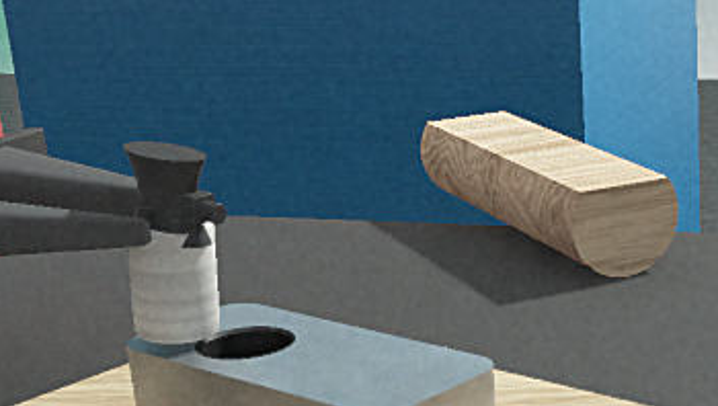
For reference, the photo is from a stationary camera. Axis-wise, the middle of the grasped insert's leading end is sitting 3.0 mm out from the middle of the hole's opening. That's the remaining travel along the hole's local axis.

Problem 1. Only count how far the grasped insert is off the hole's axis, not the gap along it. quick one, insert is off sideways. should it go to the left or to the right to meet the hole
to the right
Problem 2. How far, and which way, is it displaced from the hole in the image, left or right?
16 mm left
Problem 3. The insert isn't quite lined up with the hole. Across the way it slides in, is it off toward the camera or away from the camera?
away
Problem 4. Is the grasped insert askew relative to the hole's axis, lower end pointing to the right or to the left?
Left
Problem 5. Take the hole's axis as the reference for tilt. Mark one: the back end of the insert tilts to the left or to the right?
right
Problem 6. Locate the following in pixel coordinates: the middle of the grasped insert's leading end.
[177, 330]
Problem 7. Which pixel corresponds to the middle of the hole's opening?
[245, 342]
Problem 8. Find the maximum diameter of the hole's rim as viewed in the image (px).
94
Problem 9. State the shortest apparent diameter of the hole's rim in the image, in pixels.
29
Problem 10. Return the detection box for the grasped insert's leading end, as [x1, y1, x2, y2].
[136, 317, 218, 343]
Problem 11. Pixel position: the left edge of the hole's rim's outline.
[198, 348]
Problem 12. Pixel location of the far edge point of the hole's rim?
[242, 328]
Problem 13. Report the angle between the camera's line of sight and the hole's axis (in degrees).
72
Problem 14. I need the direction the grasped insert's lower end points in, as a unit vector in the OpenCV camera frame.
[-0.02, 0.92, 0.39]
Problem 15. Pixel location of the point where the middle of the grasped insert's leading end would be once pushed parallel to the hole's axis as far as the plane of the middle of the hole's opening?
[179, 341]
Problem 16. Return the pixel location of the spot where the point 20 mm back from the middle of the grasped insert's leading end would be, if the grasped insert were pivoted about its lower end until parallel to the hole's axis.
[166, 254]
